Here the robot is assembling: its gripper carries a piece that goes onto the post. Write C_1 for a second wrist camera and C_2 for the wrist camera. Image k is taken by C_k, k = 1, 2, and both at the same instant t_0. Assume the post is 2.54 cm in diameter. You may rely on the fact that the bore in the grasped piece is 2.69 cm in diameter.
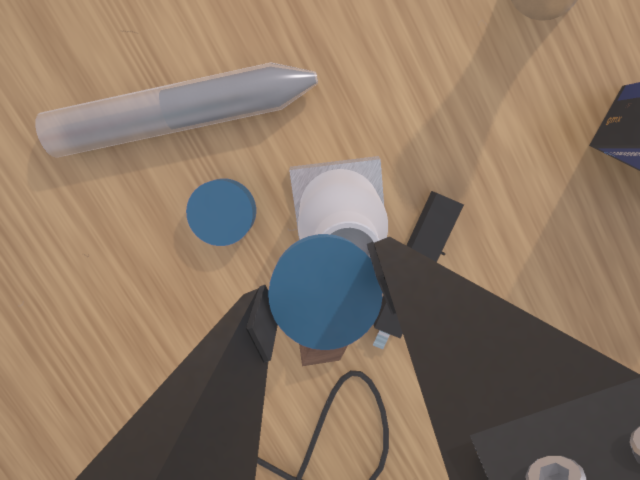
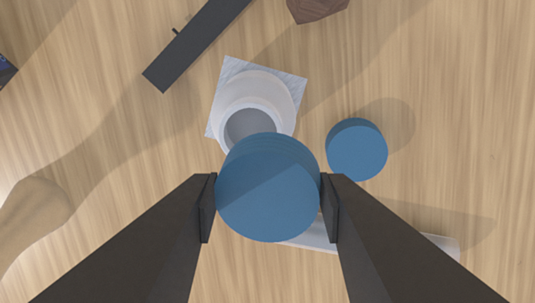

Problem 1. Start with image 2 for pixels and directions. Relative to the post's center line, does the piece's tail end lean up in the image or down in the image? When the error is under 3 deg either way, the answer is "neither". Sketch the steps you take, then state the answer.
Leading end at [271, 176]
10 mm back along its center line: [267, 192]
If it were straight, that would be at [271, 186]
The difference has a component of 7.0 px down in the image
At about 3.17 px/mm, that's 7.0 / 3.17 = 2.2 mm
Its tail end leans asin(2.2 / 10) = 13° that way, so its leading end points up in the image
Final answer: Down

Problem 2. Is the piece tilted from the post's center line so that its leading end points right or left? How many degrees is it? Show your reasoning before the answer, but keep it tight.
Leading end at [271, 176]
10 mm back along its center line: [267, 192]
If it were straight, that would be at [271, 186]
The difference has a component of 4.1 px left
At about 3.35 px/mm, that's 4.1 / 3.35 = 1.2 mm
Its tail end leans asin(1.2 / 10) = 7° that way, so its leading end points right
Final answer: Right, 7 deg

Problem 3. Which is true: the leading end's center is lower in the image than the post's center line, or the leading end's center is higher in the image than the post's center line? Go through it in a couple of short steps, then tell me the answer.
Leading end at [271, 176], post at [250, 134]
Gap along the axis ≈ 33.5 mm
Pushed straight on, it lands at [270, 150]
Its miss has a component of 15.6 px down in the image
Scale that way ≈ 2.51 px/mm
Offset = 15.6 / 2.51 = 6.2 mm
Final answer: Lower
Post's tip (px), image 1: [348, 254]
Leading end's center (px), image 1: [323, 285]
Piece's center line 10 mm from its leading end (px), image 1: [325, 291]
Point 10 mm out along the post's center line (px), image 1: [350, 264]
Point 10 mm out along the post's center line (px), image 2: [249, 140]
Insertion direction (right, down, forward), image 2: [0.00, -0.25, 0.97]
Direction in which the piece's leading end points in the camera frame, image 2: [0.12, -0.46, 0.88]
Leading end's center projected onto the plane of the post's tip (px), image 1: [321, 247]
